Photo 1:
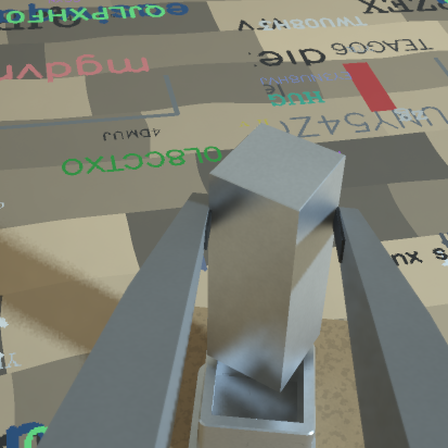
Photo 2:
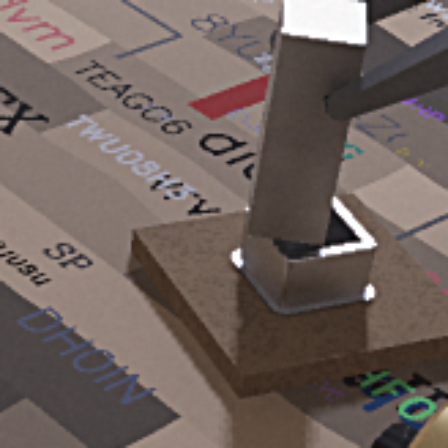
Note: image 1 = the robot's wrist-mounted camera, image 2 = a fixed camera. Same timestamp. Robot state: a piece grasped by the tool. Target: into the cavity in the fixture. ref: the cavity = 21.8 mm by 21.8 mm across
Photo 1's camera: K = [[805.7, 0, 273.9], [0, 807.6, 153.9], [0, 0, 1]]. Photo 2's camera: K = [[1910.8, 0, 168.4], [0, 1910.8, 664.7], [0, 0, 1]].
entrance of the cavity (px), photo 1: (259, 380)
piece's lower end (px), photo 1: (264, 344)
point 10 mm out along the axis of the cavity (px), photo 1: (263, 354)
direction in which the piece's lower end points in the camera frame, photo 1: [-0.06, 0.78, 0.62]
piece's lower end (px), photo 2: (285, 218)
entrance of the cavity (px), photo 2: (310, 226)
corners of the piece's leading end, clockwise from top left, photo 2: (248, 191), (324, 202), (323, 246), (246, 235)
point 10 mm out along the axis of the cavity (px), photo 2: (316, 194)
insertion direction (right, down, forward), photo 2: [-0.10, 0.70, 0.71]
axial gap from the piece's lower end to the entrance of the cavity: 4 mm
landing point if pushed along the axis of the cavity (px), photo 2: (284, 229)
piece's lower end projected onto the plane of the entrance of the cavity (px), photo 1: (263, 353)
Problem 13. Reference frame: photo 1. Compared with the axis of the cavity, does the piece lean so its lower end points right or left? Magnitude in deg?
2 degrees right
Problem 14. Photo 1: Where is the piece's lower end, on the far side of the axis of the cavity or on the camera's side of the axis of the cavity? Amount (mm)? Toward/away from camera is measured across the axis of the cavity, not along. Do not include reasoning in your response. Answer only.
8 mm to the far side
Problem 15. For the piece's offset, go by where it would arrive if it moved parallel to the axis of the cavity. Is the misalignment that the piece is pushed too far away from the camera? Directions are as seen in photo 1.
Yes
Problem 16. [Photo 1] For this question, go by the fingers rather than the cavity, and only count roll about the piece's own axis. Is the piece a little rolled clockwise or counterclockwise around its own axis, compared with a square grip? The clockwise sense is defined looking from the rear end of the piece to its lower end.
clockwise
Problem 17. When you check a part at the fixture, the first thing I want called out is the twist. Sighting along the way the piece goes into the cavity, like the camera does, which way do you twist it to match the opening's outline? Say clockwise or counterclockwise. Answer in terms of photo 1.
counterclockwise
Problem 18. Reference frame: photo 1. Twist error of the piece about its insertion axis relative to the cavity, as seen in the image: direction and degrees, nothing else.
clockwise 28°
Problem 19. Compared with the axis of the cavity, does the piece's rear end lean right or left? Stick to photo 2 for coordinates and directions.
right
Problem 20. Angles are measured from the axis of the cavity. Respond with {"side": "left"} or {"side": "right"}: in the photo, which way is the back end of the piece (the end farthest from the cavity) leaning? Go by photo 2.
{"side": "right"}
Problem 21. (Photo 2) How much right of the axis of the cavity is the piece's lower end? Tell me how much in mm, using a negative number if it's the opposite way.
-7
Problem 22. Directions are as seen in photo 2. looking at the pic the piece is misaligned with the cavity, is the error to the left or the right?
to the left
